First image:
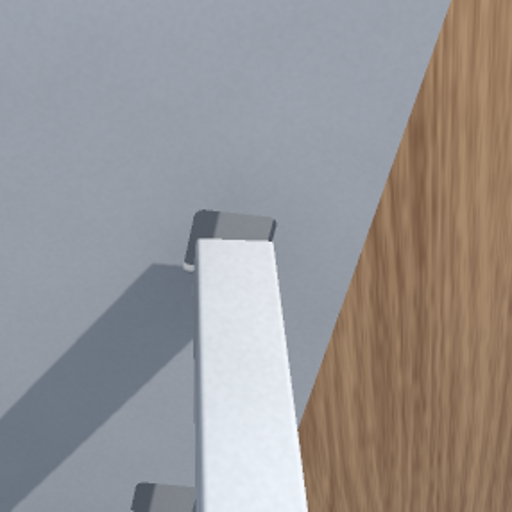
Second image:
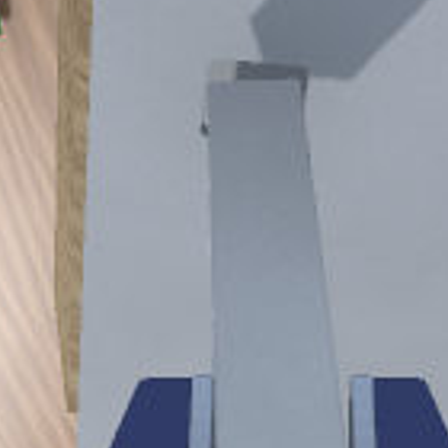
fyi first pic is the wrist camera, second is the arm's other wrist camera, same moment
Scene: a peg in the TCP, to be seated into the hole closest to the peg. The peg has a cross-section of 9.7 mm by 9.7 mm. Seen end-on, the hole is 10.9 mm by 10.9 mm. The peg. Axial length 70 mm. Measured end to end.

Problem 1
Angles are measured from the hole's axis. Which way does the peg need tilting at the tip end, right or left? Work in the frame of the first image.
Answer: Left

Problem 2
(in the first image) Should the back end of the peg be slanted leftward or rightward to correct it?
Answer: It should be slanted rightward.

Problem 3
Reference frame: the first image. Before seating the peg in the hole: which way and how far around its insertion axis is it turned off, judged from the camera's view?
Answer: counterclockwise 8°

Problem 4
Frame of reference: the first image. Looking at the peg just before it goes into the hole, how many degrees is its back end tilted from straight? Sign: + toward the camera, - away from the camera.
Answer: -7°
